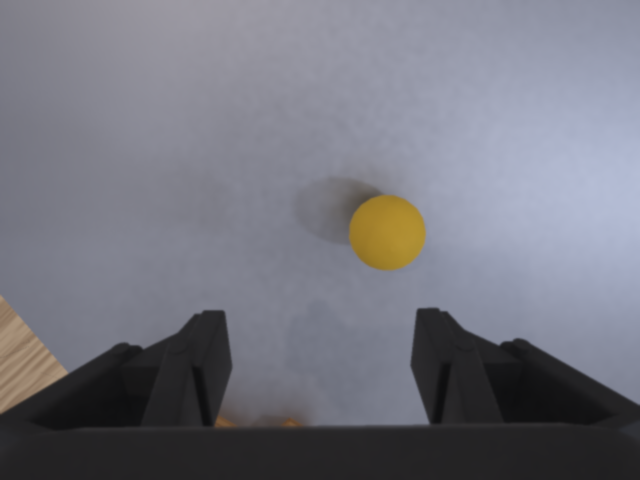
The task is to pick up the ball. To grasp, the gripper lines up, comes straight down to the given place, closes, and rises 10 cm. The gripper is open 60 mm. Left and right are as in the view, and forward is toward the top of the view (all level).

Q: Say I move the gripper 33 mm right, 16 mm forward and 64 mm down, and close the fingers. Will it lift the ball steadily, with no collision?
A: Yes

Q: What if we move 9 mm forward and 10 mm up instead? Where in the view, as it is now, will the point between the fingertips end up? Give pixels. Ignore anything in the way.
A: (322, 336)

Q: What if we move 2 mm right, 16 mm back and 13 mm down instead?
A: (327, 352)

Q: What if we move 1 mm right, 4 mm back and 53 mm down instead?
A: (322, 272)

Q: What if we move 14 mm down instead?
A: (320, 313)
